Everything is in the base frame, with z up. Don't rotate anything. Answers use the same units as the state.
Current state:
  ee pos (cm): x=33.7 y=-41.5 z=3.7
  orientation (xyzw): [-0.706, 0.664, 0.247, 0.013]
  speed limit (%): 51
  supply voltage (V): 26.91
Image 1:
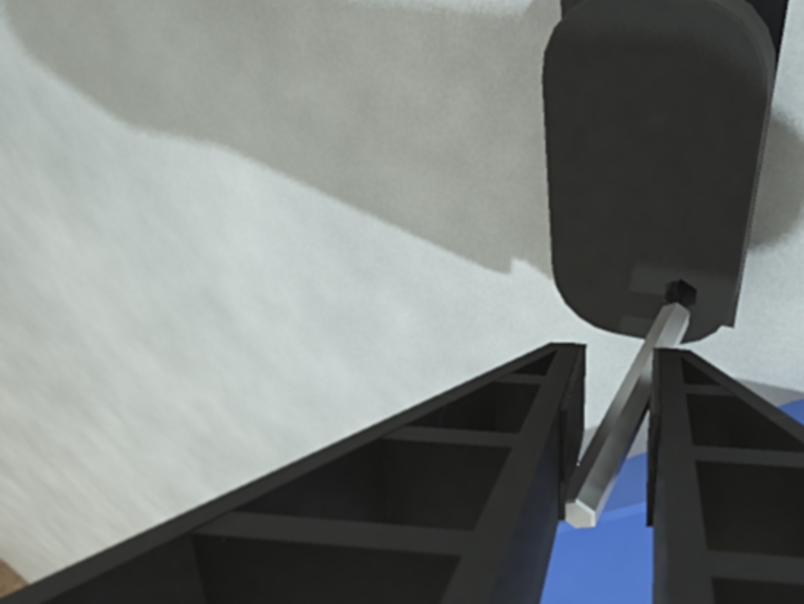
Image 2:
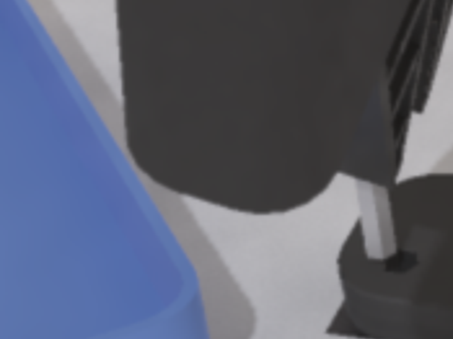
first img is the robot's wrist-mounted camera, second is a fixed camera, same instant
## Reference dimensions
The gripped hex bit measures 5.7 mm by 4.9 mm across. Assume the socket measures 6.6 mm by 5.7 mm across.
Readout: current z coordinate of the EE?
3.7
